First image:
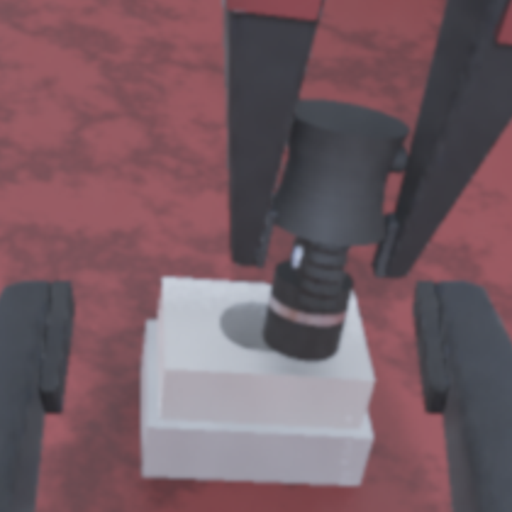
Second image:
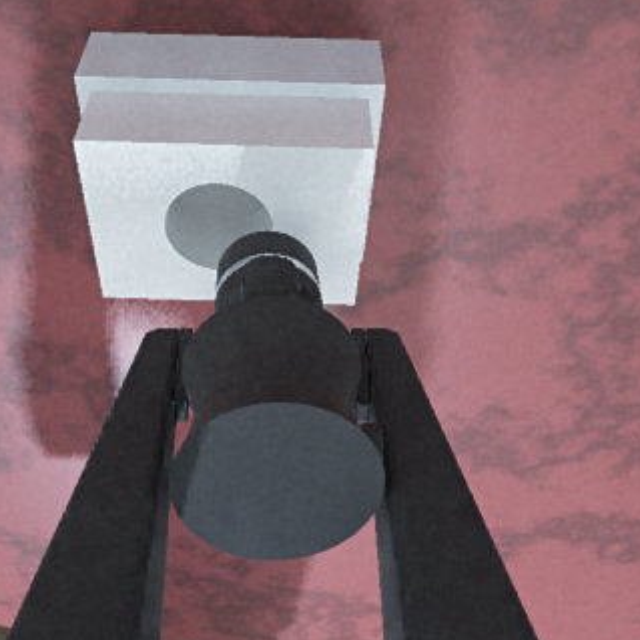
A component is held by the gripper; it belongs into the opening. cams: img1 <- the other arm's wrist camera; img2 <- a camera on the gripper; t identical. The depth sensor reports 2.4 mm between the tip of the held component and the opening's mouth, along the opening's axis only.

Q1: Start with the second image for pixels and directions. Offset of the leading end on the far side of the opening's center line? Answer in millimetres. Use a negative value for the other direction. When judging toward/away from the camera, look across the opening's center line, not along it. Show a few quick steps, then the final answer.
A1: The second image: leading end at (267, 274), opening at (218, 228)
The first image: leading end at (299, 343), opening at (258, 326)
Let g be the gap along the axis, d the offset away from the second image's camera, and s the offset to the right in the second image
s ≈ 9.9 mm
In the second image it looks 7.5 mm out along the axis: 0.63 g + 0.78 d - 0.04 s = 7.5
In the first image it looks -2.4 mm out along the axis: 0.79 g - 0.61 d + 0.08 s = -2.4
Solving: g = 2.3 mm, d = 8.2 mm
So: 8.2

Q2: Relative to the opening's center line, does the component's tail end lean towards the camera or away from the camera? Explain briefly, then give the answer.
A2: If it were straight, the component would be seen about 42° from end-on
It's seen about 29° from end-on
Its tail end leans 42 - 29 = 13° towards the camera, so its leading end points away from the camera
So: towards

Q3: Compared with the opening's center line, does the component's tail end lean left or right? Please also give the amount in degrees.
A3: 2° right

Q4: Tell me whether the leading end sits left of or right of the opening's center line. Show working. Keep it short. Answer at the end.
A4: Leading end at (267, 274), opening at (218, 228)
Gap along the axis ≈ 2.4 mm
Pushed straight in, it lands at (267, 266)
Its miss has a component of 51.5 px right
Scale that way ≈ 5.2 px/mm
Offset = 51.5 / 5.2 = 9.9 mm
So: right

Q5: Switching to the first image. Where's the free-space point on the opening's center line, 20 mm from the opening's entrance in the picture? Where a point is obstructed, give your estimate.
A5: (270, 262)

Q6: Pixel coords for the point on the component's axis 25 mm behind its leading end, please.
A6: (319, 251)

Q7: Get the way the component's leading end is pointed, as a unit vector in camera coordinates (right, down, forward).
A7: [-0.17, 0.89, 0.42]

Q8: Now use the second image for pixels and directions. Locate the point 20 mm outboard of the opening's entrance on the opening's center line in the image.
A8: (210, 302)

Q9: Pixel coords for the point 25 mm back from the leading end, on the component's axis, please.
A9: (270, 347)

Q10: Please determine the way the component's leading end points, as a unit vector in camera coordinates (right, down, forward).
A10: [-0.03, -0.57, 0.82]

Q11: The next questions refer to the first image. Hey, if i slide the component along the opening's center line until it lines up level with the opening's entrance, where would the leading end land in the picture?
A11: (298, 351)
